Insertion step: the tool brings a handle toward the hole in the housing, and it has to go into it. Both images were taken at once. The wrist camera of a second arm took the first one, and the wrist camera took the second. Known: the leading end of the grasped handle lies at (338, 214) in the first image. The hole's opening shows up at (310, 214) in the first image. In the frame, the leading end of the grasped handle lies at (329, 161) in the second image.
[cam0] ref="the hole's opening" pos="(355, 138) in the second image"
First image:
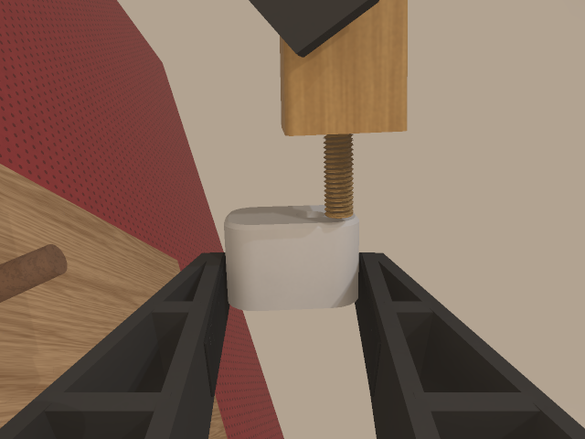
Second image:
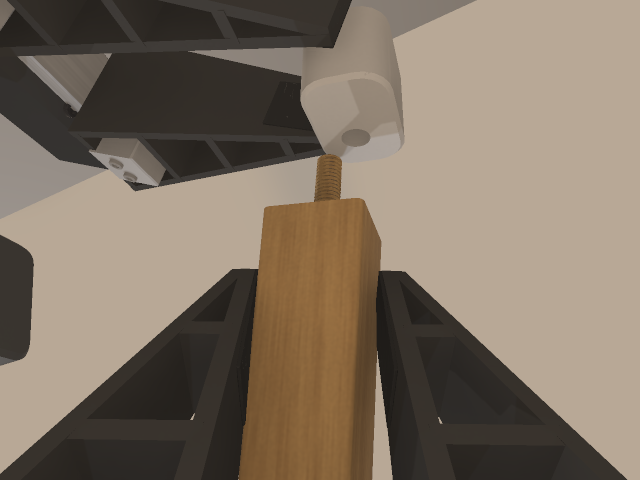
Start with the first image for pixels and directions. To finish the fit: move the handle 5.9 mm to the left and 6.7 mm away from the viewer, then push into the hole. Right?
No. Swing the handle's rear end 2 degrees away from the viewer, pivoting on its tip. Then make that move, and slide it straight in.
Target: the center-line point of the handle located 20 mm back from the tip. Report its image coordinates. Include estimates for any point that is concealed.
(338, 113)
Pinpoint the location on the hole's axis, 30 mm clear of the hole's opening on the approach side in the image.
(309, 70)
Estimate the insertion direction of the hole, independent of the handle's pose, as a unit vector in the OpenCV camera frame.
[0.02, 0.97, 0.24]
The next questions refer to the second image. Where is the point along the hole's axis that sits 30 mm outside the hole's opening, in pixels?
(357, 262)
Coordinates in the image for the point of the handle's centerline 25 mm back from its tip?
(323, 259)
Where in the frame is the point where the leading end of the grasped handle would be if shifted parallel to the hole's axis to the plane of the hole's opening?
(329, 155)
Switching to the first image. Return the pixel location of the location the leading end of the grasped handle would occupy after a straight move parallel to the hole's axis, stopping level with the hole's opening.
(338, 221)
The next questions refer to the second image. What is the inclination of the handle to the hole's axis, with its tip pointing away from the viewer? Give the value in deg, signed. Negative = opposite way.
1
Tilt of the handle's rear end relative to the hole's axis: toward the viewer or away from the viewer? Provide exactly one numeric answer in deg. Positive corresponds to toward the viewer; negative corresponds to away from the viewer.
1
